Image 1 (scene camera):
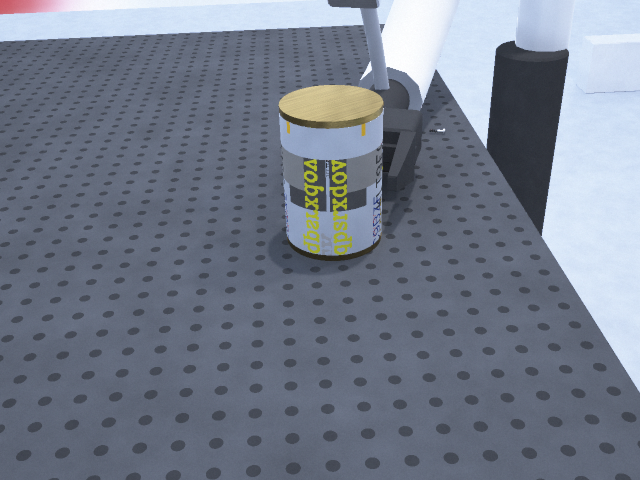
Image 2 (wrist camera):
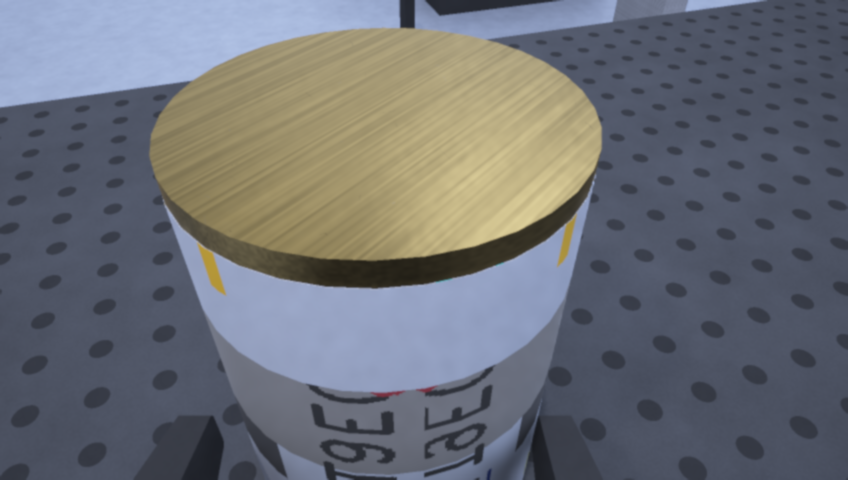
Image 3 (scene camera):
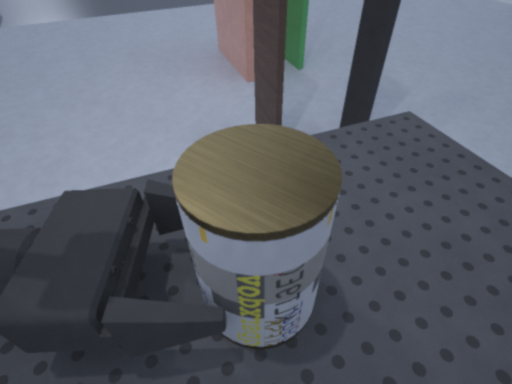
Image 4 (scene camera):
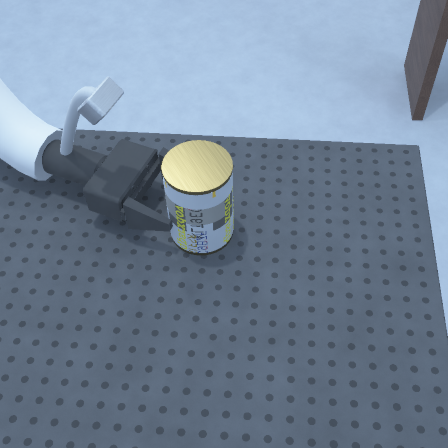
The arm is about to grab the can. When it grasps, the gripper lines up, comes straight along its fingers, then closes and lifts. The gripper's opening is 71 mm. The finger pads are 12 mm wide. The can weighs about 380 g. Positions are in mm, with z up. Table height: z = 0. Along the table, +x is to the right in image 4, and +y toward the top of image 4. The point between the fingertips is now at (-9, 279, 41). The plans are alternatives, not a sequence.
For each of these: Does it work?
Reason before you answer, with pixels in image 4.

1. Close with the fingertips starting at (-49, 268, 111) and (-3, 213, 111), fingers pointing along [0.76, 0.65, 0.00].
Open fingertips: (143, 166) and (185, 205)
Their height above the table: 111 mm
Way in: clear.
Between the pads: nothing. They close 6 mm short of it.
Answer: No

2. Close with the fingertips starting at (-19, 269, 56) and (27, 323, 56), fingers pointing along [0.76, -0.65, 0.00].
Open fingertips: (176, 199) and (218, 163)
Their height above the table: 56 mm
Way in: a finger hits the can at (167, 190).
Answer: No
